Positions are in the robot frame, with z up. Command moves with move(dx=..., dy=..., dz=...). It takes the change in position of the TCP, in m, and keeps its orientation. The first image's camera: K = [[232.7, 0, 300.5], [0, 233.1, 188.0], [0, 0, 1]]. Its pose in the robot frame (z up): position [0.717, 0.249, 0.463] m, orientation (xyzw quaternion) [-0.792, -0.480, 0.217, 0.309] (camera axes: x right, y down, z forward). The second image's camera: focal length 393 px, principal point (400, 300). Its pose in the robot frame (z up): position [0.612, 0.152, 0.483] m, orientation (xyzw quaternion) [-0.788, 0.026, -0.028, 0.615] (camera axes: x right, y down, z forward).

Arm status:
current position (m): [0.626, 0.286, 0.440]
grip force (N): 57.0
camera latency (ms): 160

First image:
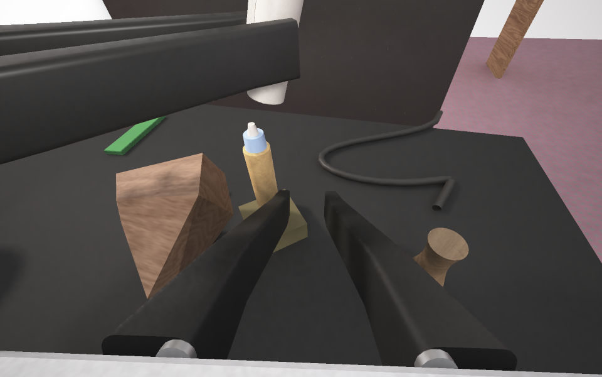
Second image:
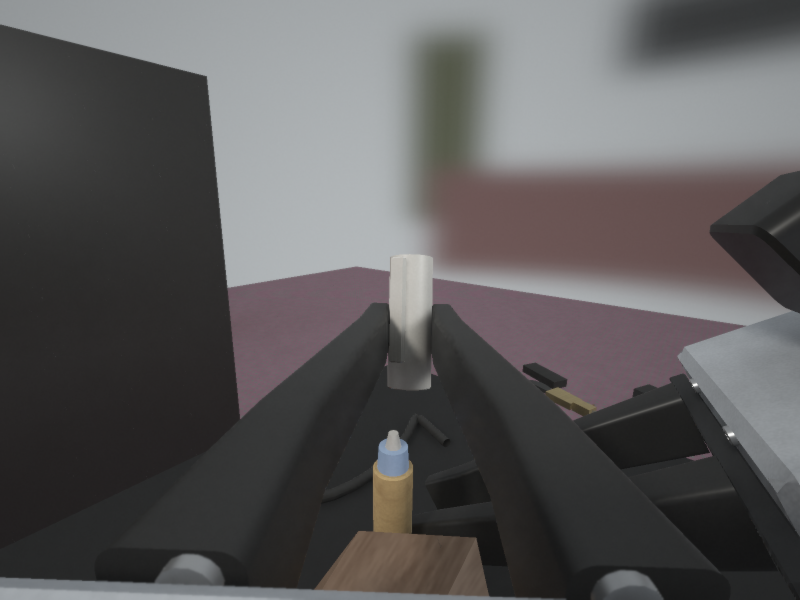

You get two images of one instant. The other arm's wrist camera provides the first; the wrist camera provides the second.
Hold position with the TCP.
move(dx=0.000, dy=0.000, dz=0.000)
